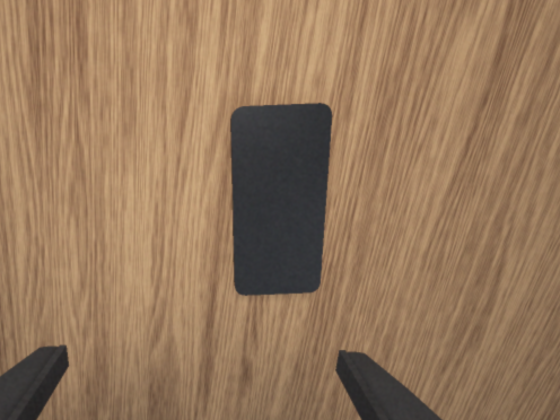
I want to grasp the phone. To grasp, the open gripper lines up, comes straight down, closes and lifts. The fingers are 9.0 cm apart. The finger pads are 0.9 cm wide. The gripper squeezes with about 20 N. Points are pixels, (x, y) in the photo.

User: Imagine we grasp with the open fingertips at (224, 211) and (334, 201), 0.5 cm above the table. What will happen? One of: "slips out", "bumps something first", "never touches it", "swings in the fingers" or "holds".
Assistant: holds
